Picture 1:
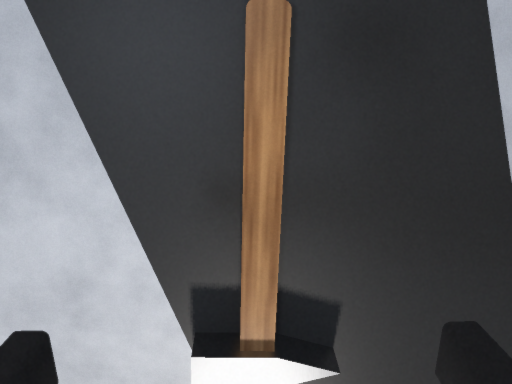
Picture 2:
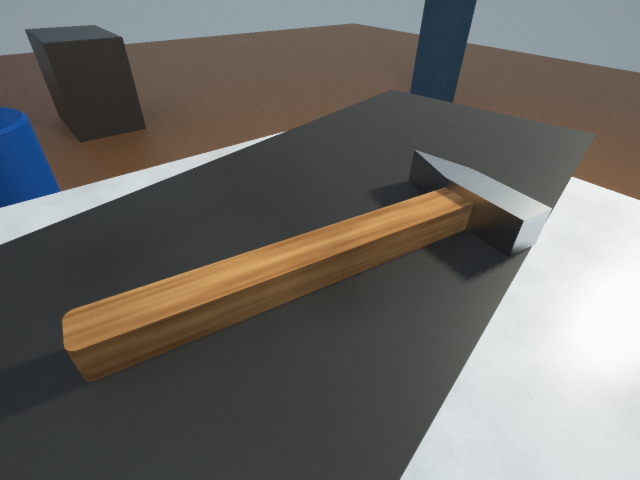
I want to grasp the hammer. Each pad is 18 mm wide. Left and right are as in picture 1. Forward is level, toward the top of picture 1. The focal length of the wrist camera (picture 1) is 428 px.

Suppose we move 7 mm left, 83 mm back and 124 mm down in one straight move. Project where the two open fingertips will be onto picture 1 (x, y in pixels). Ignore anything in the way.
[151, 324] and [320, 321]

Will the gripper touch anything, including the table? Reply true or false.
false
